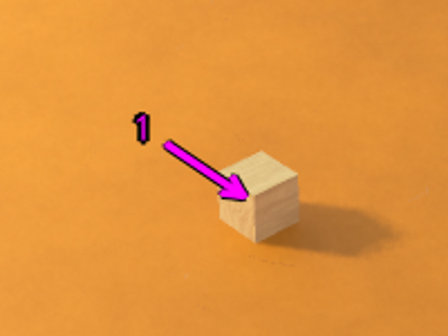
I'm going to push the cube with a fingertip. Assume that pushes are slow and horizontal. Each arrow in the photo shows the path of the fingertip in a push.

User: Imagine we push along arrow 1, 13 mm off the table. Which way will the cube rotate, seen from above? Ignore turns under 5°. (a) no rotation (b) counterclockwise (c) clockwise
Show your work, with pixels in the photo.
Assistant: The push goes from [167, 145] to [243, 195].
In the photo, it goes mostly right.
The center of mass is at [258, 196]. Projected to the push's height, it's at [258, 190].
The push's line passes below the center of mass.
Pushing right, below the center of mass, turns it counterclockwise.
Answer: b
